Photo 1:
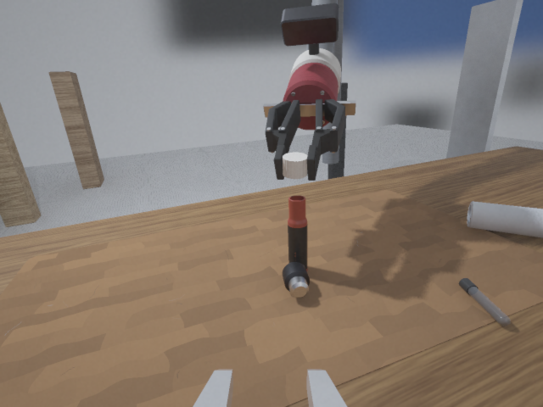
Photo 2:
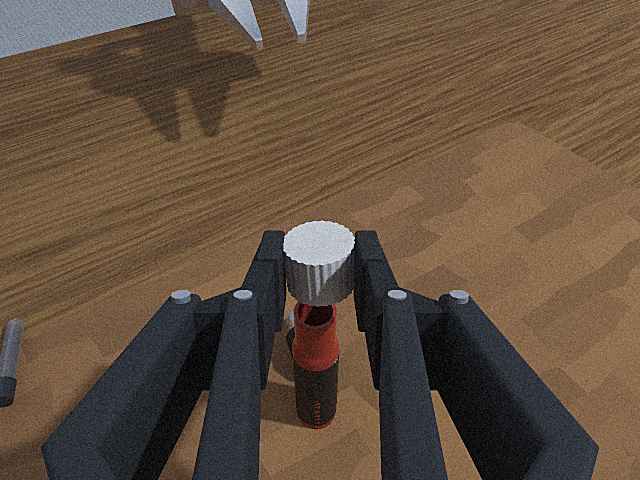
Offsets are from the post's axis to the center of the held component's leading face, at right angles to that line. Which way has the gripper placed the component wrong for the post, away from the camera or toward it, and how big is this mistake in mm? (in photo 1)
Away from the camera, 5.1 mm.
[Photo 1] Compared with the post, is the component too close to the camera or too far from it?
Too far
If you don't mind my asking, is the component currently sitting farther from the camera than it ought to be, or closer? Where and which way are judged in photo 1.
farther
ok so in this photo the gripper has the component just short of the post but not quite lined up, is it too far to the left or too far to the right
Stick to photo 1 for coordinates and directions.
too far to the left
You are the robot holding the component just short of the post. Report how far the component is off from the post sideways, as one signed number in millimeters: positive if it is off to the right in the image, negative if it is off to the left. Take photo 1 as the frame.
-1.4 mm
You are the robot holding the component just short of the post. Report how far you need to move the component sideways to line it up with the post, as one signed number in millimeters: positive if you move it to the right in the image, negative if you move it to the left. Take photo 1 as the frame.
+1.4 mm
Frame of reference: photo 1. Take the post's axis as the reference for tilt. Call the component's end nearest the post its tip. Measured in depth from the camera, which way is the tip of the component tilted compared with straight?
Away from the camera
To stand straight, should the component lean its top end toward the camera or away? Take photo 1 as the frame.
away
